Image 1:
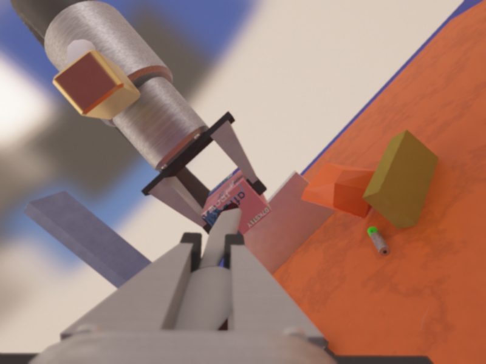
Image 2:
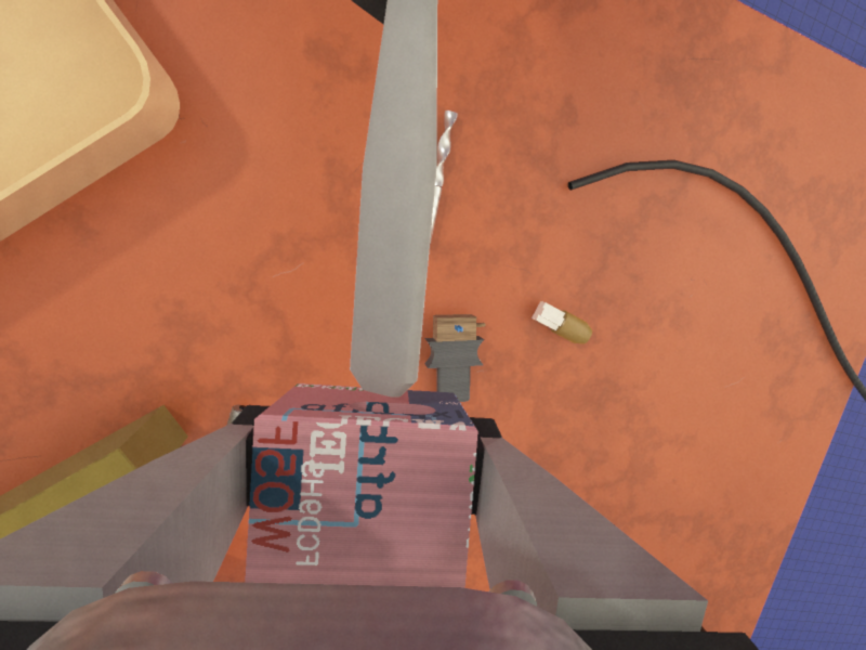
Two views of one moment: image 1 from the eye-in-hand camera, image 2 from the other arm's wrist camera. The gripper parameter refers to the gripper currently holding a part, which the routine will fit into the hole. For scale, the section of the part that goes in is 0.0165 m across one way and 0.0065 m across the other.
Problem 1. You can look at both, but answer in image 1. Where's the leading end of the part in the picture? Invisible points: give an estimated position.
(231, 212)
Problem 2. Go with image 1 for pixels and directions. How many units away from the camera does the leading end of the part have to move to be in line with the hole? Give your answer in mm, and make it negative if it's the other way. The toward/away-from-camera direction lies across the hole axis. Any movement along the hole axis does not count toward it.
1.0
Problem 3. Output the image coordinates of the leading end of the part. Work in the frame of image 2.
(381, 391)
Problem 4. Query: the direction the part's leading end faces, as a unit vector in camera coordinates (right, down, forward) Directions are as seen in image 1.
[0.05, -0.10, 0.99]
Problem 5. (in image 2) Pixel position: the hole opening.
(392, 407)
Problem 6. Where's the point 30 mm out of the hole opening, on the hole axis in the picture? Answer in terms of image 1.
(227, 226)
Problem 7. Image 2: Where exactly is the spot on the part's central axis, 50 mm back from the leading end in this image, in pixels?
(399, 161)
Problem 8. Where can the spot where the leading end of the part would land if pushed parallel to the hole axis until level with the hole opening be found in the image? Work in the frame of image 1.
(231, 211)
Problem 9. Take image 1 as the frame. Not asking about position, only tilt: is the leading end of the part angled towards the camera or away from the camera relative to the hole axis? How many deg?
Away, 5°
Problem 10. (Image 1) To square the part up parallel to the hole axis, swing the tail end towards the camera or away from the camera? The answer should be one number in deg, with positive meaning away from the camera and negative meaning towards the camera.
5
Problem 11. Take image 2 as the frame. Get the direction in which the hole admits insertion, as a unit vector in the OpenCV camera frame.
[-0.08, 1.00, 0.05]
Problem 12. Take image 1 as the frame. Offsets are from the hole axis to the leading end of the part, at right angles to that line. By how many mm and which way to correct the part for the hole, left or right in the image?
2.9 mm left
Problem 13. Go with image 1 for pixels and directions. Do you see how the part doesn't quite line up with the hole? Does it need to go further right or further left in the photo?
It needs to go further left.
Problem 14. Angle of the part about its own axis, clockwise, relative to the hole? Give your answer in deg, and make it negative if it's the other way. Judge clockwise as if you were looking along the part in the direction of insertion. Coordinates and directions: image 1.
28
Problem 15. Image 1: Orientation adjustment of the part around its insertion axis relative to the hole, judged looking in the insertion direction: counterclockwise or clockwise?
counterclockwise
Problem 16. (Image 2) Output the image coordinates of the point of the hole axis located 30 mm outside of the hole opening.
(402, 274)
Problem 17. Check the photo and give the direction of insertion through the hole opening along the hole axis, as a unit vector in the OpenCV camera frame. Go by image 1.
[-0.04, -0.20, 0.98]
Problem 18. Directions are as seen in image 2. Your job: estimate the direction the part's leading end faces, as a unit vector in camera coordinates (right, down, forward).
[-0.09, 0.98, 0.18]
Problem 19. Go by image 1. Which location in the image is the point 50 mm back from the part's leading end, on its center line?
(223, 232)
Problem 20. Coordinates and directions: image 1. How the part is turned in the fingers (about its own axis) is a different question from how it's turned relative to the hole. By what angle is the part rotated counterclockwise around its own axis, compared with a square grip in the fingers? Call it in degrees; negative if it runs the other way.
17
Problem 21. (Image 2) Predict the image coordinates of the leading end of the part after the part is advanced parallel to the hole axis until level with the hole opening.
(380, 405)
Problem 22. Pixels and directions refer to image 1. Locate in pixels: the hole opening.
(228, 212)
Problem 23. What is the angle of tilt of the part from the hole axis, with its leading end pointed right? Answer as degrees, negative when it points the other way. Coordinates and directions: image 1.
6
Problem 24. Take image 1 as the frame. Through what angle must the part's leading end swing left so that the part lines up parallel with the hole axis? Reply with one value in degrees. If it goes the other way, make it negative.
6
